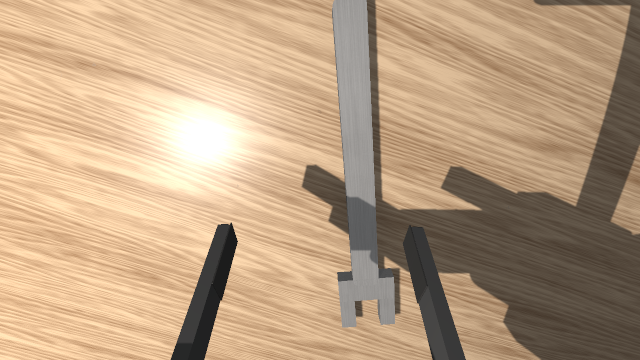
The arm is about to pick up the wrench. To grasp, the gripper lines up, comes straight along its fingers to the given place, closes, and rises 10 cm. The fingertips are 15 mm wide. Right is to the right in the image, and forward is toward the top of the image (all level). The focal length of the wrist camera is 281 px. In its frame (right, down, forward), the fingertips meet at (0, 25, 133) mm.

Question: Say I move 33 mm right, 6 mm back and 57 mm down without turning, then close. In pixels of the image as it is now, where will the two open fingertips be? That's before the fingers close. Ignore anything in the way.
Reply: (309, 200) and (430, 201)

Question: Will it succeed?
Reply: Yes

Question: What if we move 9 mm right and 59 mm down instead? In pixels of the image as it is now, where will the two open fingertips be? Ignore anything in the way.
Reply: (273, 190) and (393, 191)

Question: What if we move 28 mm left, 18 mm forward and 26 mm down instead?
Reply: (193, 179) and (343, 181)
